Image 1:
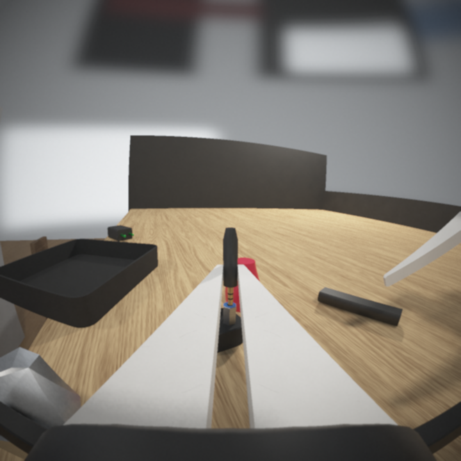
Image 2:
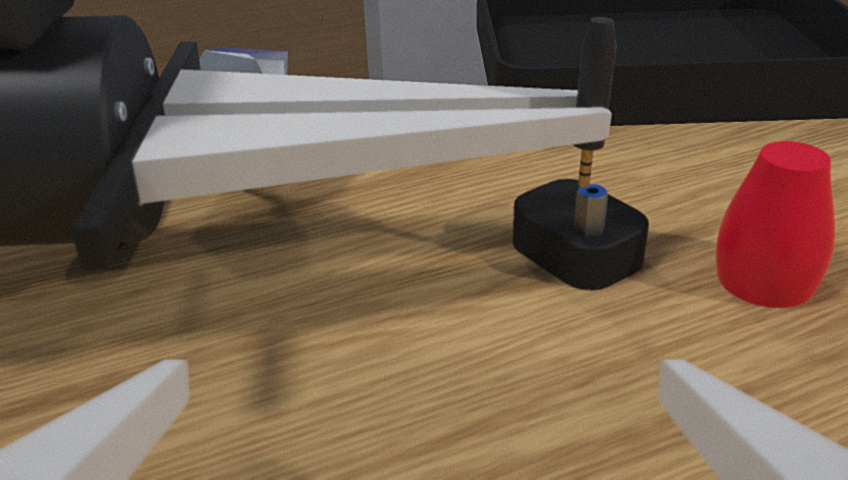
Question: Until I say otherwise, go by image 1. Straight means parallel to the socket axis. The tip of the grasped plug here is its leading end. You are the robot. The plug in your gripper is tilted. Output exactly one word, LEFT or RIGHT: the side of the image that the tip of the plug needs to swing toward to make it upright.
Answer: LEFT
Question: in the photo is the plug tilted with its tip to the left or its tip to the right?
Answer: right
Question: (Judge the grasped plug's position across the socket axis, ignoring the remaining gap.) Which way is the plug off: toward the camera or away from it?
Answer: Toward the camera, 3 mm.
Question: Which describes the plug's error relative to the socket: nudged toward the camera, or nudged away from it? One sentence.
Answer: It's nudged toward the camera.
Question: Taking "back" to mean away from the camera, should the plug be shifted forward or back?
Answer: back
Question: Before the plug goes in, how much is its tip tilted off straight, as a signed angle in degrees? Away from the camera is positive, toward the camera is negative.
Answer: -2°
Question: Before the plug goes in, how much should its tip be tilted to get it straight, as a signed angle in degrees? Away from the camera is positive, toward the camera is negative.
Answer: +2°
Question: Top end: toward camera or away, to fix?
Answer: toward
